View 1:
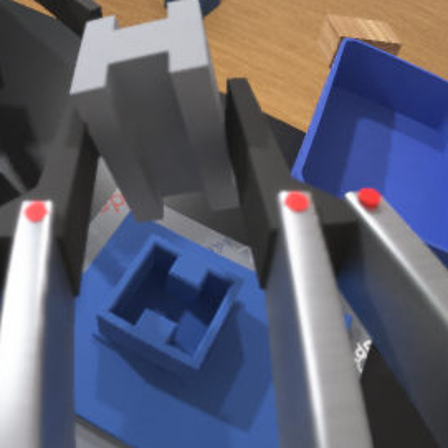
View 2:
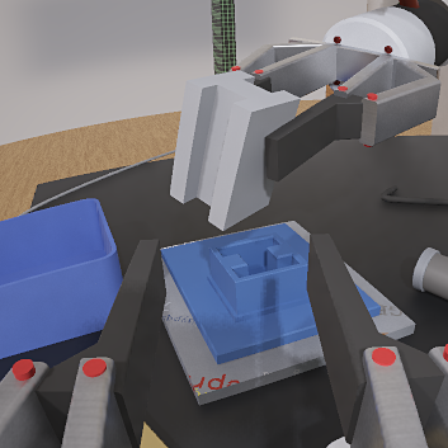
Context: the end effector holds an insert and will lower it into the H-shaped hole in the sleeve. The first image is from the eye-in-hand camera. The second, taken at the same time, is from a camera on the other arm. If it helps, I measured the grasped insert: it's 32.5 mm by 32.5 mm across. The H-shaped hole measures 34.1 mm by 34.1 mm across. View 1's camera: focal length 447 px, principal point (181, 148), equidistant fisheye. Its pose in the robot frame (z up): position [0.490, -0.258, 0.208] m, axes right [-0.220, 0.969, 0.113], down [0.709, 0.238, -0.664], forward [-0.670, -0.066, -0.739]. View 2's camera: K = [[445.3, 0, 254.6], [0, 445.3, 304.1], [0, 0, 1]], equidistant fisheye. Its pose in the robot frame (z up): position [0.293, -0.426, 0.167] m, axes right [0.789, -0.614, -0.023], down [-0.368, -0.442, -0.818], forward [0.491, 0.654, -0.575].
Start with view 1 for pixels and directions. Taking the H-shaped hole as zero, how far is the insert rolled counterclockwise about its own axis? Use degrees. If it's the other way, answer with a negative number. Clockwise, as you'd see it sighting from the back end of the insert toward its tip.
30
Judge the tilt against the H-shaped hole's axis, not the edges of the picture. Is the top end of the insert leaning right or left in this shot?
Left.
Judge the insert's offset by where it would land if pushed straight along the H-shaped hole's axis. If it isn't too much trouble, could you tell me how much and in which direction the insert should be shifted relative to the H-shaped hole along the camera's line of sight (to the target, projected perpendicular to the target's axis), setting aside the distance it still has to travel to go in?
26.2 mm toward the camera
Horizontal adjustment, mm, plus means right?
5.2 mm
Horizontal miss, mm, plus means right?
-5.2 mm
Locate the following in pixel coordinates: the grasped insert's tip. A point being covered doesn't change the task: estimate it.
(184, 175)
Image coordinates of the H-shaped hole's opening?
(173, 297)
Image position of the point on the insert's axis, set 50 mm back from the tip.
(144, 55)
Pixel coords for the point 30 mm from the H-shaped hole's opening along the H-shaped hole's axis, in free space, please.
(182, 261)
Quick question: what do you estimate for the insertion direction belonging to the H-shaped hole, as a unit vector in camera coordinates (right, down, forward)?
[-0.11, 0.66, 0.74]
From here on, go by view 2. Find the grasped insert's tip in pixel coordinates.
(219, 199)
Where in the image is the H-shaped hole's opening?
(257, 254)
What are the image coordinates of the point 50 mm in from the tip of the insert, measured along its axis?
(242, 99)
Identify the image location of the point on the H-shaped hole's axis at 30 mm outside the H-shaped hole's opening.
(256, 203)
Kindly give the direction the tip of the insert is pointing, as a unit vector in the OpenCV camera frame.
[-0.22, 0.65, 0.72]
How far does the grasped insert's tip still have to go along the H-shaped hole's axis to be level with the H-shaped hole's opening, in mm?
40.9 mm
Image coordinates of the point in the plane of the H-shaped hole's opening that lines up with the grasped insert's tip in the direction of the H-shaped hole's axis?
(224, 275)
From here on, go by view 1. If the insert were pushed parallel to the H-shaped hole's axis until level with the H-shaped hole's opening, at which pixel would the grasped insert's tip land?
(173, 237)
